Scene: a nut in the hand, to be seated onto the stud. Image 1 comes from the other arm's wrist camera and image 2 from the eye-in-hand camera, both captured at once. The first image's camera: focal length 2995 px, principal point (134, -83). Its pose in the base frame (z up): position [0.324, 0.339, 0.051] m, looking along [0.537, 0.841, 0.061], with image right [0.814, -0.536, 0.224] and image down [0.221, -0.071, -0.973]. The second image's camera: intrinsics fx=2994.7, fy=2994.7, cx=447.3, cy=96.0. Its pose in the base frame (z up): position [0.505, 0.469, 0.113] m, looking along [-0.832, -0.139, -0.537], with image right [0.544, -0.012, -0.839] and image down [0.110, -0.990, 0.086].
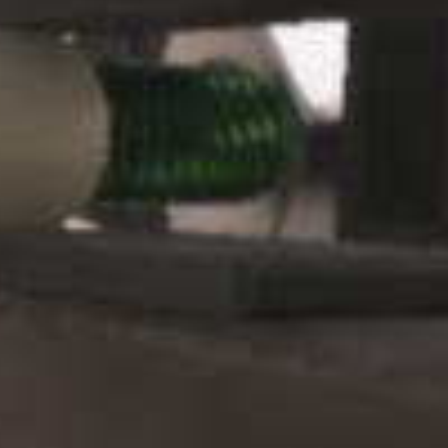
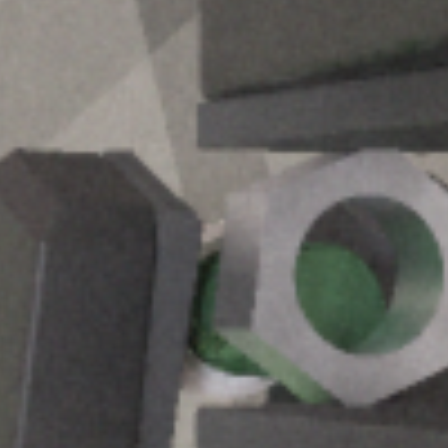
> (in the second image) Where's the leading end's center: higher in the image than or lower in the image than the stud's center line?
Higher
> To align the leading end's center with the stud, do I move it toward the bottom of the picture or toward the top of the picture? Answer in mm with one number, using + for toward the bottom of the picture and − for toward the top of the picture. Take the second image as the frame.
2
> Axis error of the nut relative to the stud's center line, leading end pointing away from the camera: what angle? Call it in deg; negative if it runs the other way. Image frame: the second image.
0
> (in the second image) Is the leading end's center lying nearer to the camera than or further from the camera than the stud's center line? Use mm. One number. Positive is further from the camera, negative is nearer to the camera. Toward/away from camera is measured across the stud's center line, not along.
0
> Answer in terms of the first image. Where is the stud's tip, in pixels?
(242, 136)
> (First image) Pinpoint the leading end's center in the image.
(219, 132)
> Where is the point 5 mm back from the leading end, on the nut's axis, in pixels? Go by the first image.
(300, 134)
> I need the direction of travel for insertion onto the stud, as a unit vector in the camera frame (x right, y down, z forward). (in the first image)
[-0.73, -0.06, -0.68]
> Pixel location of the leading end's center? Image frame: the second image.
(324, 275)
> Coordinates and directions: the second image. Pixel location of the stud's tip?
(323, 312)
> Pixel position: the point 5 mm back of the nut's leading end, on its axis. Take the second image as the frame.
(369, 275)
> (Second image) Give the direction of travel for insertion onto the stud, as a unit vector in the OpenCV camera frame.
[-0.41, 0.06, 0.91]
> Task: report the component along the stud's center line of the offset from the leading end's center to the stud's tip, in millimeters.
0 mm
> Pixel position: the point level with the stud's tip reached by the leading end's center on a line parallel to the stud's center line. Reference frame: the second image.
(322, 275)
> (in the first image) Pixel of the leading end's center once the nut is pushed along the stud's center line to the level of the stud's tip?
(216, 132)
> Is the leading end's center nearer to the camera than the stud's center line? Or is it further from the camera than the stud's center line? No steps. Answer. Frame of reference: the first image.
Further
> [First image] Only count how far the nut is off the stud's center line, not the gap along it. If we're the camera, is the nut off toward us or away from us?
away from us
